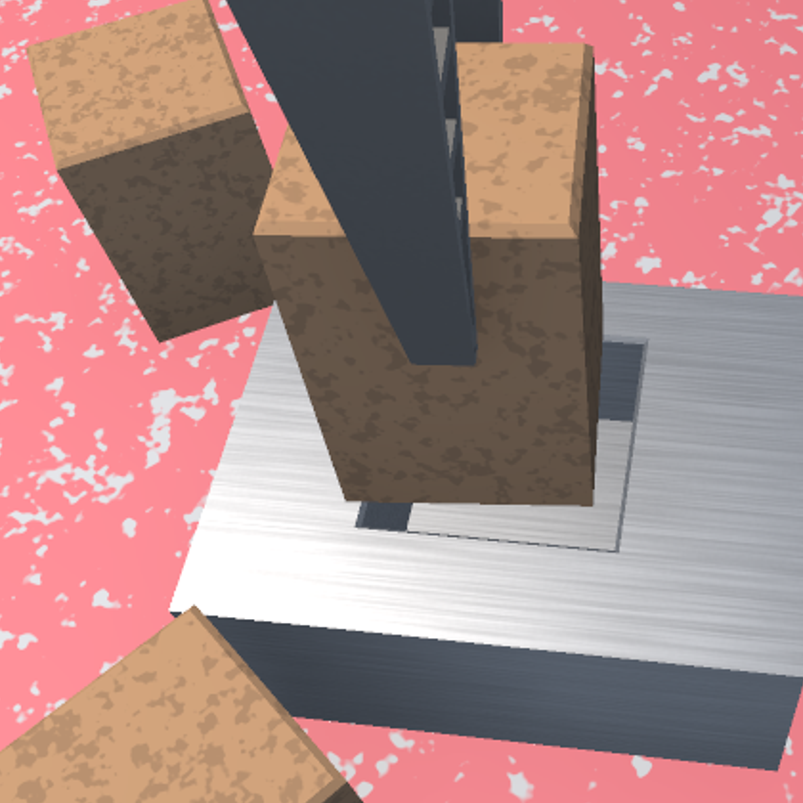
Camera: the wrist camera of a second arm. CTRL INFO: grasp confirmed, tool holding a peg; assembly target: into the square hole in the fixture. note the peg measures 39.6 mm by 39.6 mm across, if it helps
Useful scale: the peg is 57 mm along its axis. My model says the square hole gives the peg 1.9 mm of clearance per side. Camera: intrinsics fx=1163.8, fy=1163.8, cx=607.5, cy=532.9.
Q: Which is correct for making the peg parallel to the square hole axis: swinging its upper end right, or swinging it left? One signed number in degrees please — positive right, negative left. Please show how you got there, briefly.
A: Lower end at [482, 414]
10 mm back along its center line: [475, 373]
If it were straight, that would be at [474, 378]
The difference has a component of 2.2 px right
At about 6.18 px/mm, that's 2.2 / 6.18 = 0.4 mm
Its upper end leans asin(0.4 / 10) = 2° that way, so its lower end points left
Answer: -2
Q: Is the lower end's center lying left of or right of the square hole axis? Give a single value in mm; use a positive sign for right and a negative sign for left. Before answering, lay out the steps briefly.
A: Lower end at [482, 414], square hole at [507, 428]
Gap along the axis ≈ 8.4 mm
Pushed straight in, it lands at [488, 441]
Its miss has a component of 21.6 px left
Scale that way ≈ 5.68 px/mm
Offset = 21.6 / 5.68 = 3.8 mm
Answer: -3.8
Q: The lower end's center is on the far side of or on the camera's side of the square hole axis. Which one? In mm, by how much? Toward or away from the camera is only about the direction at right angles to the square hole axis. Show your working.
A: Lower end at [482, 414], square hole at [507, 428]
Gap along the axis ≈ 8.4 mm
Pushed straight in, it lands at [488, 441]
Its miss has a component of 8.5 px towards the camera
Scale that way ≈ 4.68 px/mm
Offset = 8.5 / 4.68 = 1.8 mm
Answer: camera's side, 1.8 mm
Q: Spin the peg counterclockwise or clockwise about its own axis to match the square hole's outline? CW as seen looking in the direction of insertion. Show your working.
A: Across its lower end, its midline runs from [373, 412] to [591, 415]
Matched to the square hole, that would run from [375, 404] to [590, 423]
So it's rolled about 5° counterclockwise
Answer: clockwise
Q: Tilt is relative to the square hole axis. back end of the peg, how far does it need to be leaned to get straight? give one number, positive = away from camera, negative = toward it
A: -5°
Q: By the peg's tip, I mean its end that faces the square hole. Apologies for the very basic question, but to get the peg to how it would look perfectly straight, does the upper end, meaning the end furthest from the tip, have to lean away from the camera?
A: No
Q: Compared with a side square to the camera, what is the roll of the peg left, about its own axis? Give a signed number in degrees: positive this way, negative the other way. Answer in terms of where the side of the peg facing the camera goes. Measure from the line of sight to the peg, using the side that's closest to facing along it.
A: 13
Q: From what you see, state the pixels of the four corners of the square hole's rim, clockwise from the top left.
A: [413, 323], [643, 341], [614, 548], [360, 523]
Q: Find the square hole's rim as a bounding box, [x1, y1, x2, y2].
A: [360, 323, 643, 548]
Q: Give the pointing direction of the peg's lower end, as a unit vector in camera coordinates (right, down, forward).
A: [0.02, 0.57, 0.82]
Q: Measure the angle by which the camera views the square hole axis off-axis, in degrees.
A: 35°
